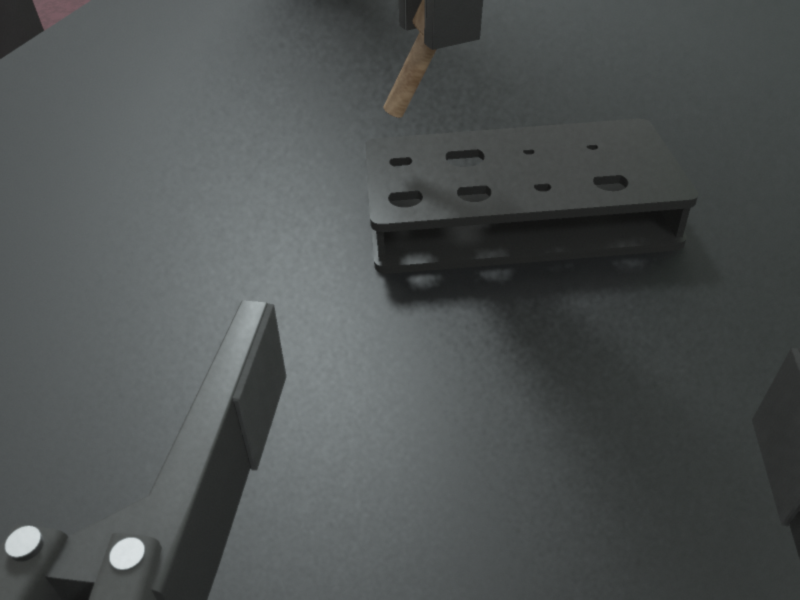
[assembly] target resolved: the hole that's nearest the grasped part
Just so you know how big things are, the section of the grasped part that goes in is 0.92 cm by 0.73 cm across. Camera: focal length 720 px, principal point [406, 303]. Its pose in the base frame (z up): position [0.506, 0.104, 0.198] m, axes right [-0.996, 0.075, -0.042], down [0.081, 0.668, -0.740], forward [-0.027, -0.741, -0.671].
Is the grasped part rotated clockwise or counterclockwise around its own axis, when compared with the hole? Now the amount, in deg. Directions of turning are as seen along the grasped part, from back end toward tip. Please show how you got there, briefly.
Across its tip, its midline runs from [384, 110] to [401, 113]
Matched to the hole, that would run from [383, 107] to [402, 115]
So it's rolled about 23° counterclockwise
Answer: 23° counterclockwise
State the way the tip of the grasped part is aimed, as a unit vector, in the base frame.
[0.47, 0.00, -0.88]
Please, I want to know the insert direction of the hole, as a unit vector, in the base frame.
[0.00, 0.00, -1.00]
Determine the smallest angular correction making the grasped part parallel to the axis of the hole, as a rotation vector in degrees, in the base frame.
[0, 28, 0]
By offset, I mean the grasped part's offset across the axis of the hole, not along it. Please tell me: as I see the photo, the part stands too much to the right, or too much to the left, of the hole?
Too much to the left
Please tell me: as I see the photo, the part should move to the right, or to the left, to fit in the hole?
To the right
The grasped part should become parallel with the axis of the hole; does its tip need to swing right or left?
right
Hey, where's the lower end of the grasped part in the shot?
[392, 111]
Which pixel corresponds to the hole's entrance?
[400, 161]
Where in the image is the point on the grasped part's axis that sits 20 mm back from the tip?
[413, 70]
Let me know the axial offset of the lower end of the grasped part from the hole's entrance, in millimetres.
24.7
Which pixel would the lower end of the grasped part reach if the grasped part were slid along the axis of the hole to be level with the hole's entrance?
[395, 161]
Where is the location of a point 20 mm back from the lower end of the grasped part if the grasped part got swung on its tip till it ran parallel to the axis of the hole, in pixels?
[390, 67]
